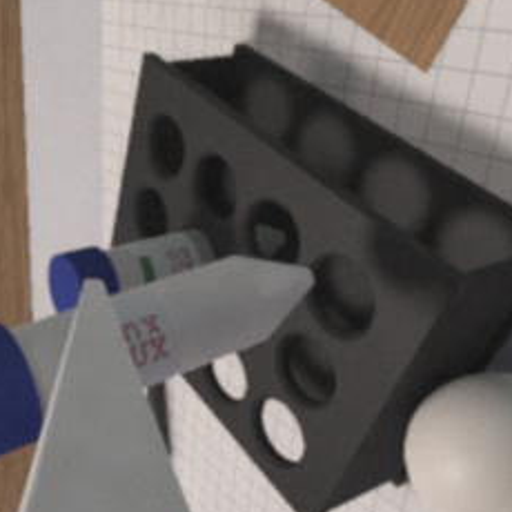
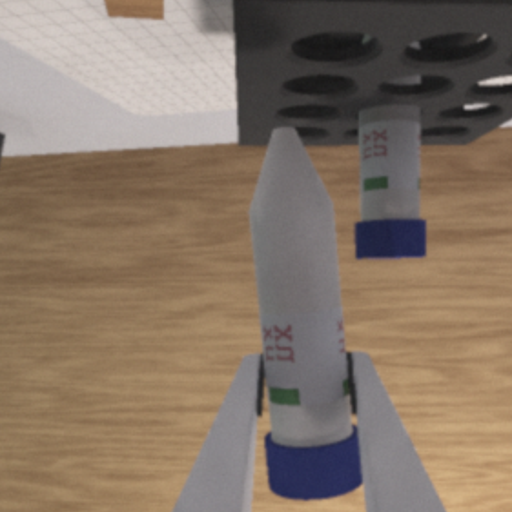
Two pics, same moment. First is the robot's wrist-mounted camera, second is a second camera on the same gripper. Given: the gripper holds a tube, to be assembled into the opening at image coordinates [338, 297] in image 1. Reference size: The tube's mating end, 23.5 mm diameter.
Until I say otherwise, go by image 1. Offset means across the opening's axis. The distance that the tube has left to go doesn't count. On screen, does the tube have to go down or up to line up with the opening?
Down
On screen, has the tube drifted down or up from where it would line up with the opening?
Up
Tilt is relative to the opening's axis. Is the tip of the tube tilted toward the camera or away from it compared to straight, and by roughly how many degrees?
Toward the camera, 3°
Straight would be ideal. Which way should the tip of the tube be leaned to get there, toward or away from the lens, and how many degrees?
Away from the lens, 3°
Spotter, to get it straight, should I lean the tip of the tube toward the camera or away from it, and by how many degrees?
Away from the camera, 3°
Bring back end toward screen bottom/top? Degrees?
Toward screen top, 3°
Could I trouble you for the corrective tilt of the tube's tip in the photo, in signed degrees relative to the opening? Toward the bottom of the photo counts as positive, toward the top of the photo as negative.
+3°
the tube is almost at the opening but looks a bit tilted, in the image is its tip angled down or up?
its tip is angled up.
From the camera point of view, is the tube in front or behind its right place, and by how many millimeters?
In front, 12 mm
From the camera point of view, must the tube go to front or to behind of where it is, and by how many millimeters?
To behind, 12 mm
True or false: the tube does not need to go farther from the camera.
False
